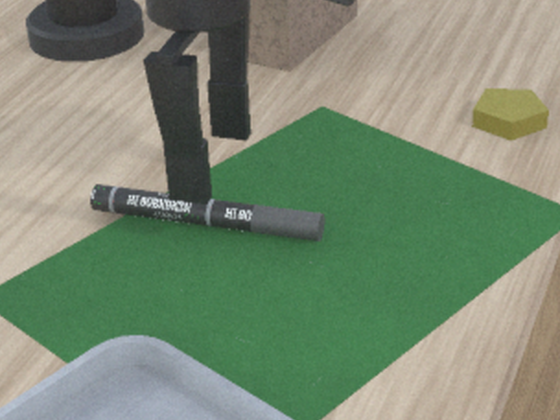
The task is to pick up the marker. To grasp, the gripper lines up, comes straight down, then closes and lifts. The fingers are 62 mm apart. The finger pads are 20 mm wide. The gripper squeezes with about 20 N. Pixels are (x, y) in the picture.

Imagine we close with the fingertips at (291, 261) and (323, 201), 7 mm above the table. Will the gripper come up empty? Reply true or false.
false
